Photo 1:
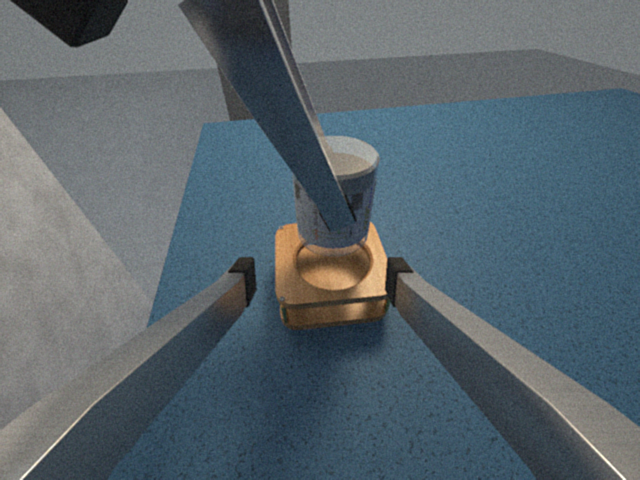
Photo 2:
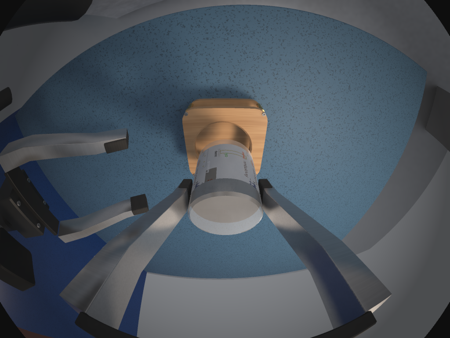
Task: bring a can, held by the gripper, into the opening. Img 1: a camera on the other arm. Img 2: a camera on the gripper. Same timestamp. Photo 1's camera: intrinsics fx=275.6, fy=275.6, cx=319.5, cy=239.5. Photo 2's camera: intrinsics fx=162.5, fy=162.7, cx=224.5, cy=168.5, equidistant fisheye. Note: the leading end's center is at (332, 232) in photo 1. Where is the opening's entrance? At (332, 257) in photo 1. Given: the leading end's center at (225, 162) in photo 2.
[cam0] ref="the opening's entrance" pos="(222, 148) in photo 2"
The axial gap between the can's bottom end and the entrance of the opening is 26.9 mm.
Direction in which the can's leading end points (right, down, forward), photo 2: [0.00, -0.64, 0.77]
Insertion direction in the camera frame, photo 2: [0.00, -0.64, 0.77]
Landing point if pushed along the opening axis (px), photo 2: (225, 148)
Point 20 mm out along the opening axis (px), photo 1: (333, 241)

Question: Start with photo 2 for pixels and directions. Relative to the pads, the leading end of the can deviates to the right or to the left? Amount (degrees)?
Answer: 0 degrees
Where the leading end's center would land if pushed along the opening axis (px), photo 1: (332, 254)
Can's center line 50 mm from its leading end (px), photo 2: (225, 198)
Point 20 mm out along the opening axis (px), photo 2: (222, 158)

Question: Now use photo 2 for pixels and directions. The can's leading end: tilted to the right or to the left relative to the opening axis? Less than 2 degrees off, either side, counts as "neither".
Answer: neither
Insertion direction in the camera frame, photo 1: [0.01, 0.72, 0.70]
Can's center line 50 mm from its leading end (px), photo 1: (334, 180)
